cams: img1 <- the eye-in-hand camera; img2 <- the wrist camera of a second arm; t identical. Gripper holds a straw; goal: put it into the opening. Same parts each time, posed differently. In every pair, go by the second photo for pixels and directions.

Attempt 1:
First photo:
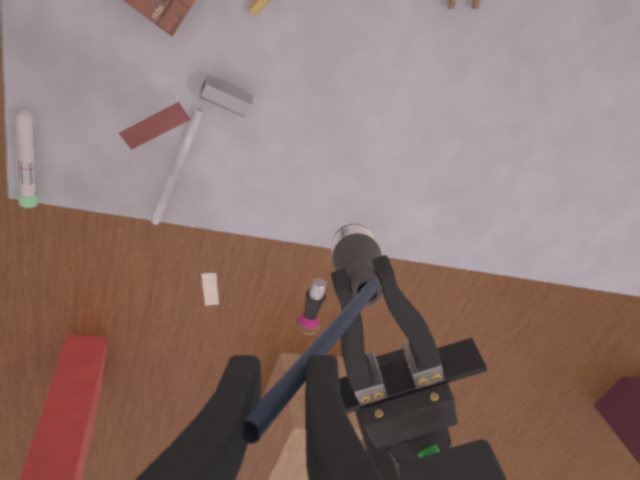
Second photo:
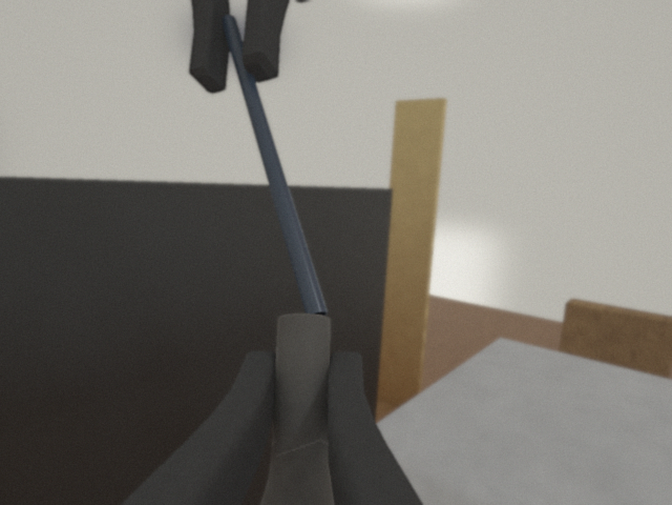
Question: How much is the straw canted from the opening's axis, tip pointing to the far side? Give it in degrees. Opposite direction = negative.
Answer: -9
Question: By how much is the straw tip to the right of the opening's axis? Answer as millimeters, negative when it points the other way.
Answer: 3.3
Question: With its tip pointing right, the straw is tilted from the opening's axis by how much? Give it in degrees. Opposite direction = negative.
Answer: 17
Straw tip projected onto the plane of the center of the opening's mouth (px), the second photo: [317, 319]

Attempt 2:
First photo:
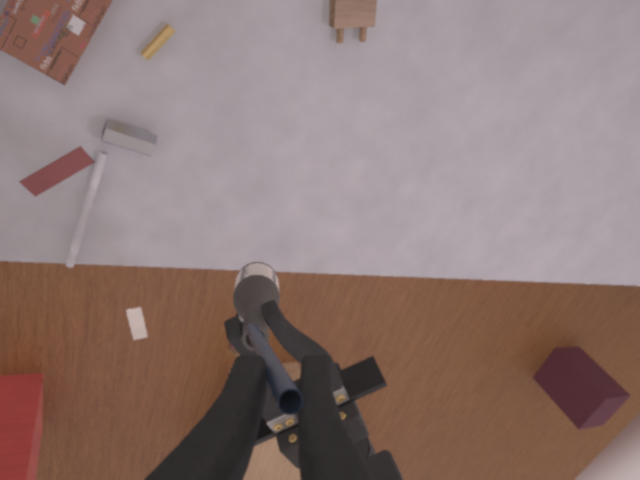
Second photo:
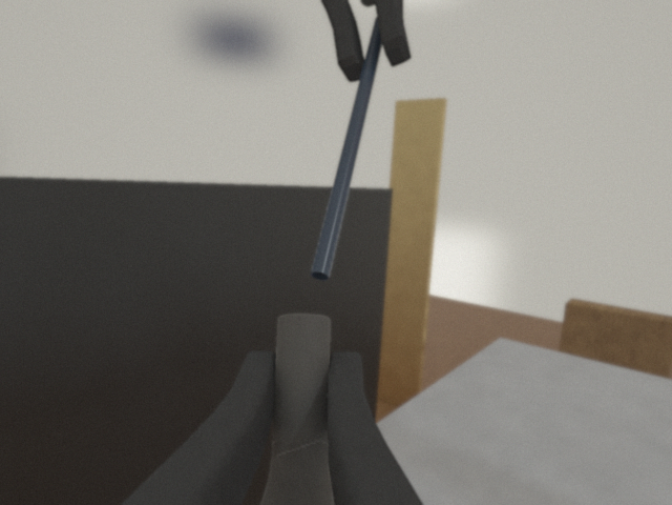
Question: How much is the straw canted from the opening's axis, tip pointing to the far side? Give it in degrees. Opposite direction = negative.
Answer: -11
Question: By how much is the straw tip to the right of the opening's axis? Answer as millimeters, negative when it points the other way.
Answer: 3.8
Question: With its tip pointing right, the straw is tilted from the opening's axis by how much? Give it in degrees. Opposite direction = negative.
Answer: -11
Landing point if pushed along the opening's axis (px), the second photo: [318, 324]

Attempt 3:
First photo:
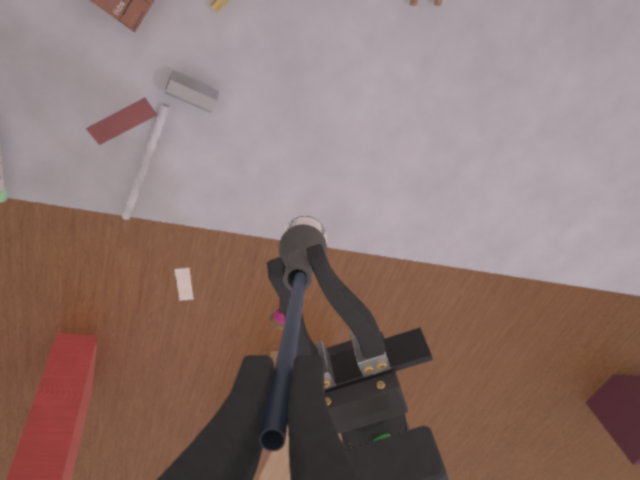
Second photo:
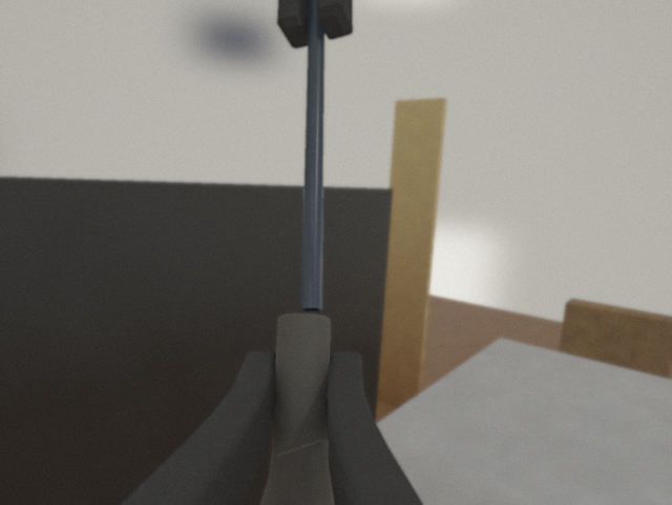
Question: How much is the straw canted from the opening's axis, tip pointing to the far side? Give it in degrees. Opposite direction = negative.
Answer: 0
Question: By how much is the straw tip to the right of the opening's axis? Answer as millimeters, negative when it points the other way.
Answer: 1.7
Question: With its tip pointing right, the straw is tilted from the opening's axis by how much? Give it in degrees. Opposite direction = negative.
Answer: 0
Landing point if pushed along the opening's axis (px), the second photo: [310, 318]

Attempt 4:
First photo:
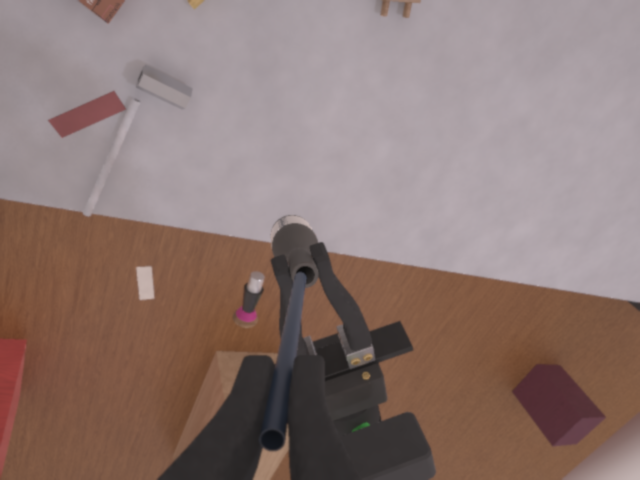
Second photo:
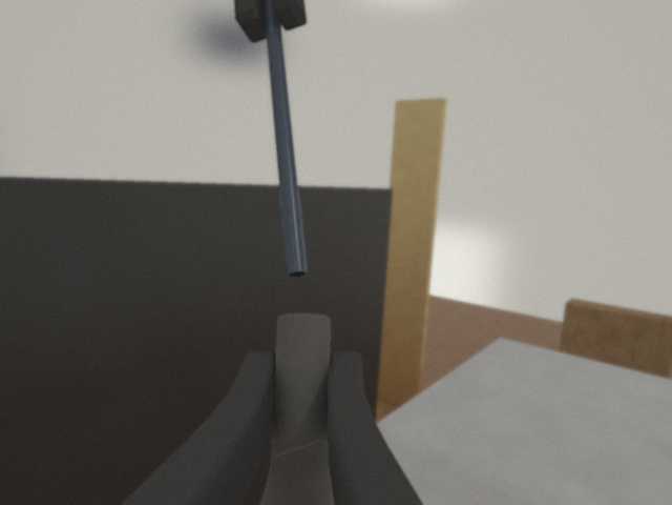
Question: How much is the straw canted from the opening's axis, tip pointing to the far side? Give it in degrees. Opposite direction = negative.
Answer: -3
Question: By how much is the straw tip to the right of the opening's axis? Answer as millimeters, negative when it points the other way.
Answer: -2.1
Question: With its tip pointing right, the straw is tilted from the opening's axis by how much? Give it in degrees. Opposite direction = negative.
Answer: 7
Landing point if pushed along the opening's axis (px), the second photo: [295, 320]
